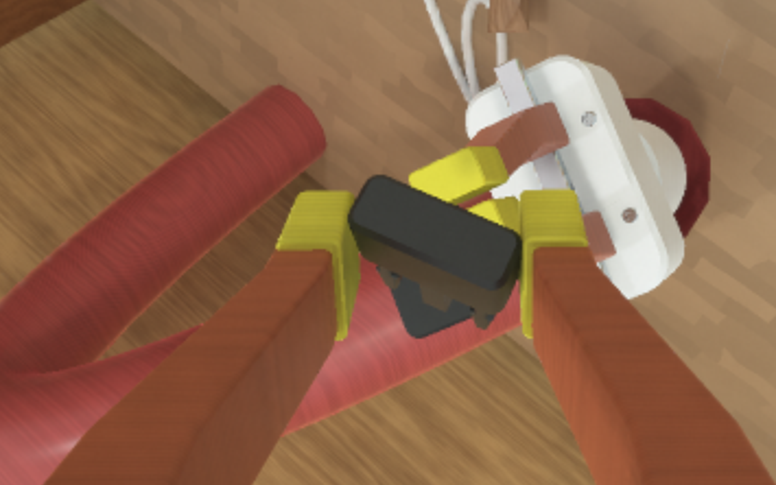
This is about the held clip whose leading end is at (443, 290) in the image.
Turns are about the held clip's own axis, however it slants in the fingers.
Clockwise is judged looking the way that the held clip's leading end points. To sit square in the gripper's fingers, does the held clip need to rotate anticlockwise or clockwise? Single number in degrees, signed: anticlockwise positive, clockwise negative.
25.1
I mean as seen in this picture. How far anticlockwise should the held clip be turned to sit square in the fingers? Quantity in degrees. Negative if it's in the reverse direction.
25.1
